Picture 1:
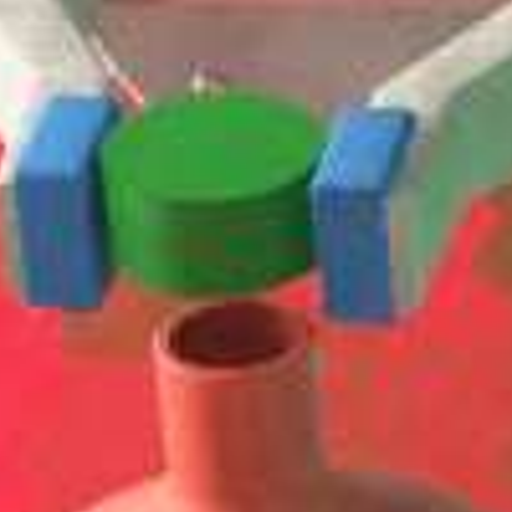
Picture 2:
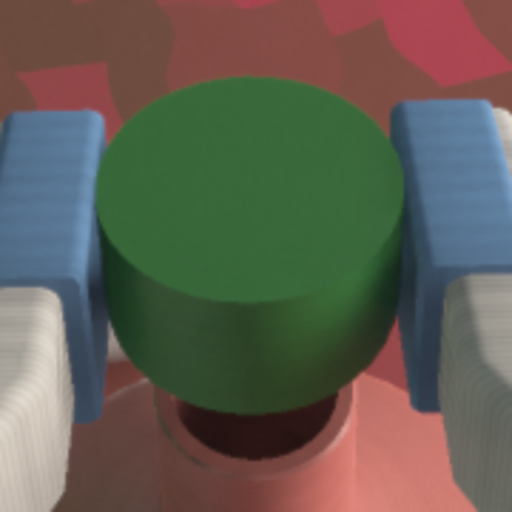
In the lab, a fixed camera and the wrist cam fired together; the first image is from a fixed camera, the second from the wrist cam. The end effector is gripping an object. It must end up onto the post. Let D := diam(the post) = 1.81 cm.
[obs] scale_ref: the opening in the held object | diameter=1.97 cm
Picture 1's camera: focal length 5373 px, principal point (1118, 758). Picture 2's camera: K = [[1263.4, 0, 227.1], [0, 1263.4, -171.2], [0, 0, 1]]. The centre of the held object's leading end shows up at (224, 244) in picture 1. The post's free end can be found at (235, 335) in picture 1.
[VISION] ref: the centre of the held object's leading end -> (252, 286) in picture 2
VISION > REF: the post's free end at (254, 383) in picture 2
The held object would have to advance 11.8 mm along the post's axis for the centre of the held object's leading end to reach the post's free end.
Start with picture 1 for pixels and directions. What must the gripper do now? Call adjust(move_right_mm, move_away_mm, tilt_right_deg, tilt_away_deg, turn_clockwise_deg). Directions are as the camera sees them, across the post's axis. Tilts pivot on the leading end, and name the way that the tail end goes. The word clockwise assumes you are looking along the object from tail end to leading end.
adjust(0.1, 0.4, 0, 0, 0)
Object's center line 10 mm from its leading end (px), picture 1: (215, 165)
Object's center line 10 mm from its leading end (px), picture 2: (249, 200)
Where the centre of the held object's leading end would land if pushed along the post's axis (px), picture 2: (254, 379)
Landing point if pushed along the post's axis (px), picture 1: (234, 337)
